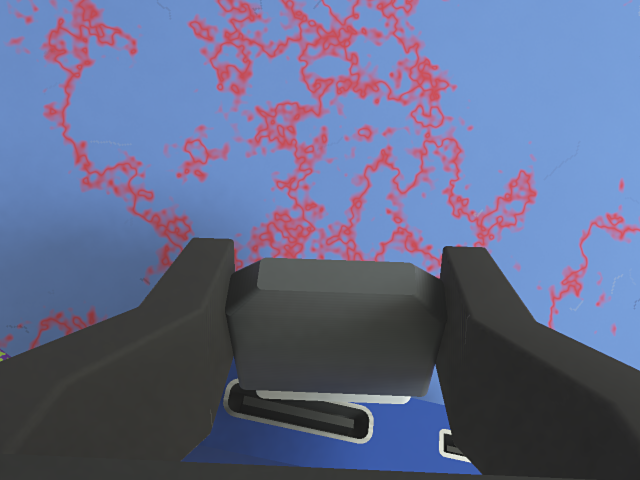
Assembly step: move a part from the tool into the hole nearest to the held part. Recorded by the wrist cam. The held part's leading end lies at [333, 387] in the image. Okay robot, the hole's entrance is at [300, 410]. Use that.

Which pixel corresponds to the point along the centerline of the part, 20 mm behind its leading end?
[334, 337]
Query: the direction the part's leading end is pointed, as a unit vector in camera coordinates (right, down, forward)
[0.00, 0.66, 0.75]
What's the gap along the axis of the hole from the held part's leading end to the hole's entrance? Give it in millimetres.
14 mm
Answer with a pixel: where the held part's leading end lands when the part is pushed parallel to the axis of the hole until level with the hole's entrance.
[317, 408]
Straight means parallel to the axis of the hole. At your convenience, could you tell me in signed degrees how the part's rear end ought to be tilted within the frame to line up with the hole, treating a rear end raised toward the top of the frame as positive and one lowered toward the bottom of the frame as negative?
-7°
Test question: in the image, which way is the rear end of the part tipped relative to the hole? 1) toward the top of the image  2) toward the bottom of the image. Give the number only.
1
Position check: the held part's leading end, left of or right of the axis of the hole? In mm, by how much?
4 mm right
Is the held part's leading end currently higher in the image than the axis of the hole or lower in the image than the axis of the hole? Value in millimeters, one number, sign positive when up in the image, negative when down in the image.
1
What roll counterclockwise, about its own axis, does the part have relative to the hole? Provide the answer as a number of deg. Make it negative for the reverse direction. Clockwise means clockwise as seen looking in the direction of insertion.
4
